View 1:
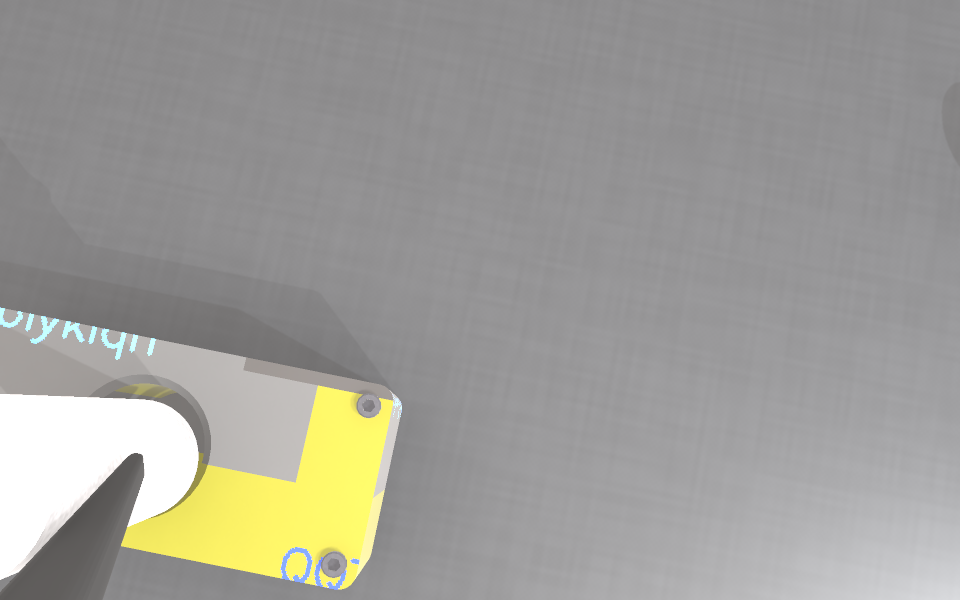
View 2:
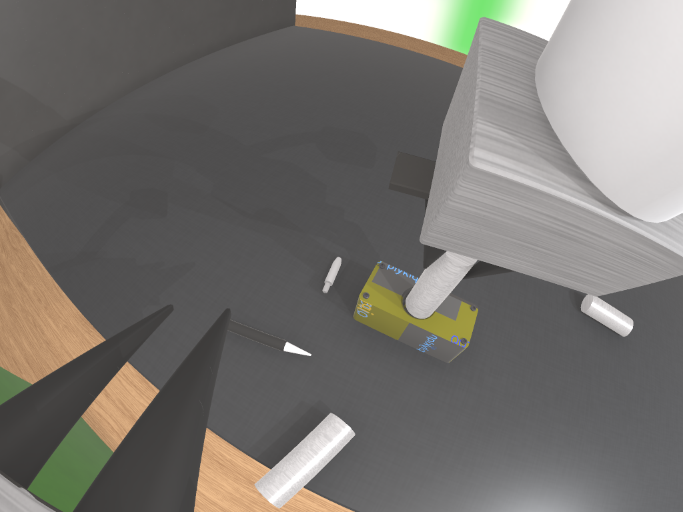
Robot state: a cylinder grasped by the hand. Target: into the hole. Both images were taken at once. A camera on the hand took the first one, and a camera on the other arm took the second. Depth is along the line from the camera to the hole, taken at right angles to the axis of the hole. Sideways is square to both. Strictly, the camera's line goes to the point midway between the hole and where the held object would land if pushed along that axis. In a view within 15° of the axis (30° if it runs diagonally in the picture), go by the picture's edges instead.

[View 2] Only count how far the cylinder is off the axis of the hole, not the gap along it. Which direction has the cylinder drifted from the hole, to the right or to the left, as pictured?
It has drifted to the right.
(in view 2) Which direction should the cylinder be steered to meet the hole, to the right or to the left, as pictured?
It should be steered to the left.
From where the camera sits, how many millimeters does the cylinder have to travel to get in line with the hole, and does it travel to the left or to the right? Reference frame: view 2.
1.7 mm, to the left
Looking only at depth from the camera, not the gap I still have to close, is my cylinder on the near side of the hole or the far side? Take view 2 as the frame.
It's on the near side.
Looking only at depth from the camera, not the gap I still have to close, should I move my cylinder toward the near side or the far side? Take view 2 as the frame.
Toward the far side.
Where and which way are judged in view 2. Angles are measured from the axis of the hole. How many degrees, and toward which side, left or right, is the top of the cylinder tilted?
3 degrees, right
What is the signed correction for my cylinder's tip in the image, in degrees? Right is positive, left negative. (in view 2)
3°
